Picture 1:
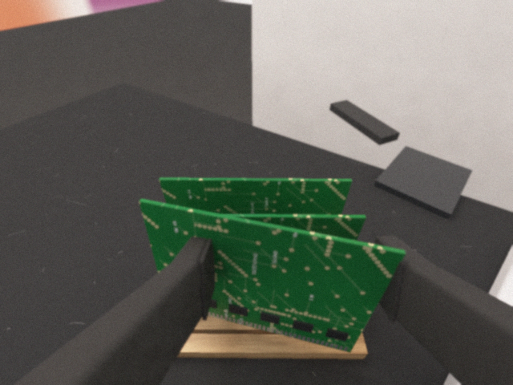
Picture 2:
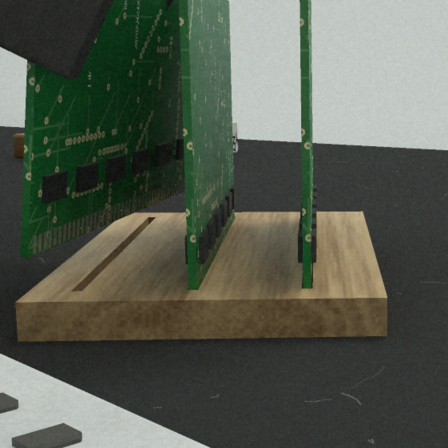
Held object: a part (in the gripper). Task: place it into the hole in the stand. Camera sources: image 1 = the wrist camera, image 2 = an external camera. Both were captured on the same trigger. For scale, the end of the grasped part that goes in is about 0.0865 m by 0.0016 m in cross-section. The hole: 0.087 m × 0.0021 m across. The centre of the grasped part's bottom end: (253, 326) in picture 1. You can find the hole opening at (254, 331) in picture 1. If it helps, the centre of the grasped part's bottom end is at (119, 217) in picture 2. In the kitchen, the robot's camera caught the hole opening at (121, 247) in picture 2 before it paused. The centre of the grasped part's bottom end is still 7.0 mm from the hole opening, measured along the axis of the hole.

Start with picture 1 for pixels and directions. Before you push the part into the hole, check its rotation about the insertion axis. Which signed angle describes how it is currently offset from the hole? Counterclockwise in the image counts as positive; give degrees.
-13°
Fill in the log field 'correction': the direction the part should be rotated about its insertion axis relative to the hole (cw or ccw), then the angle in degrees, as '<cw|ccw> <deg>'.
ccw 13
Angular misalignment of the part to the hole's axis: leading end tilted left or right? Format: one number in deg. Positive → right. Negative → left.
-3
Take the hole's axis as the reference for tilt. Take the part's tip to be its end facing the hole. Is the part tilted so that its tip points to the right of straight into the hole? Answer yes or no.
no
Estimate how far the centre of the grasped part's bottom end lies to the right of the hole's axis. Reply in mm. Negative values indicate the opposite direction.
-0.2
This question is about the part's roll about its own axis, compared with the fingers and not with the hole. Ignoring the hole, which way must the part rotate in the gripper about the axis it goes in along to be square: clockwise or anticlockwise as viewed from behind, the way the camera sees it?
anticlockwise
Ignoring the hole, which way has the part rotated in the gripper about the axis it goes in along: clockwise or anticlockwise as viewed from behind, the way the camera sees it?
clockwise
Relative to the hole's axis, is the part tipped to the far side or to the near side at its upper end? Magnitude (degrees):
6° to the far side
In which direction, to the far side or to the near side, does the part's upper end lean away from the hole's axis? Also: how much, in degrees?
6° to the far side
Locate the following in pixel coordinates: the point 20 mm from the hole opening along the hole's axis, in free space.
(254, 314)
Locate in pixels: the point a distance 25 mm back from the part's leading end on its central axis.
(256, 294)
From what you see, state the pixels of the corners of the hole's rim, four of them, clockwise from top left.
(167, 328), (341, 330), (342, 335), (166, 333)
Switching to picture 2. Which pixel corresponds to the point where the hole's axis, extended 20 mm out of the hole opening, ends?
(117, 161)
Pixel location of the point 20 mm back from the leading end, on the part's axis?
(124, 132)
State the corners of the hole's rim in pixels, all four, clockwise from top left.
(72, 289), (147, 218), (155, 218), (84, 289)
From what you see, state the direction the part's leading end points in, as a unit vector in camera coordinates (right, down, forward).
[-0.12, 0.97, 0.22]
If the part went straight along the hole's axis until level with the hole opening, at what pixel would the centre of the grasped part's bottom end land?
(121, 247)
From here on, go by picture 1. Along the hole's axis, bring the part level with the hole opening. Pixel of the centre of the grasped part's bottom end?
(253, 332)
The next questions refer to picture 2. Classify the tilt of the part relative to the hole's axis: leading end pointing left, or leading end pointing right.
Left
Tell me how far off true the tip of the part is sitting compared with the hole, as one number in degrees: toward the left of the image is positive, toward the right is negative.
6°
